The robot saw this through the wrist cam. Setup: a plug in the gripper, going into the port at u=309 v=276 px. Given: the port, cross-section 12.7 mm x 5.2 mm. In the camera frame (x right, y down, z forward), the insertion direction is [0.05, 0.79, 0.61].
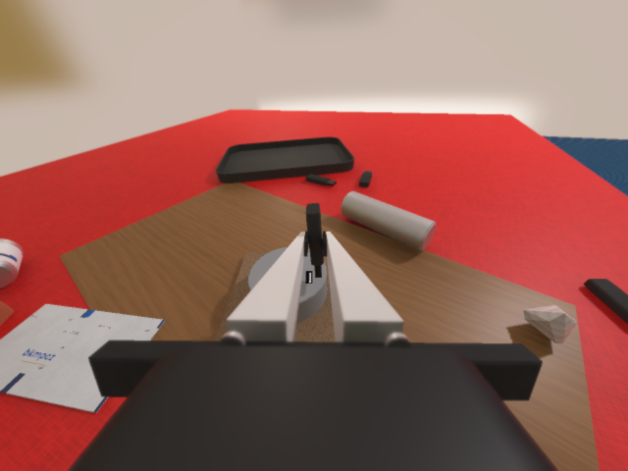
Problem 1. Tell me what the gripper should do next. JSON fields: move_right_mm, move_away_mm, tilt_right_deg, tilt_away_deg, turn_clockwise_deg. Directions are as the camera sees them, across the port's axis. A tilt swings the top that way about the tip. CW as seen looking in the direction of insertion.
{"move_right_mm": -7.2, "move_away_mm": 5.3, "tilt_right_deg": 1, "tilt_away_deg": -7, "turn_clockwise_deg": -1}
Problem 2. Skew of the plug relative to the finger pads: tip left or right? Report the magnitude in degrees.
5° right
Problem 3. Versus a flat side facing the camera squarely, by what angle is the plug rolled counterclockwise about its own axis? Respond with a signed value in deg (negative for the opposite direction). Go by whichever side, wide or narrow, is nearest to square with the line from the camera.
-3
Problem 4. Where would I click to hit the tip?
(318, 272)
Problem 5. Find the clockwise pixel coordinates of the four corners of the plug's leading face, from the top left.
(315, 266), (321, 266), (321, 277), (315, 278)
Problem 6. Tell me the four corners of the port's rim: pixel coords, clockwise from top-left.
(305, 270), (312, 270), (312, 283), (305, 283)
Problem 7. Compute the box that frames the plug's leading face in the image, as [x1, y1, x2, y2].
[315, 266, 321, 278]
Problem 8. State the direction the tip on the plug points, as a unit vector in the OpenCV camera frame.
[0.08, 0.86, 0.51]
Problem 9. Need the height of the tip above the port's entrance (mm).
10.2
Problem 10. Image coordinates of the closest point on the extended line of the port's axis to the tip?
(308, 267)
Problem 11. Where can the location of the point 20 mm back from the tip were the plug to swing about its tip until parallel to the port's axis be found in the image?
(317, 251)
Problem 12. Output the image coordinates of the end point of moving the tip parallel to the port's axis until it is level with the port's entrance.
(319, 281)
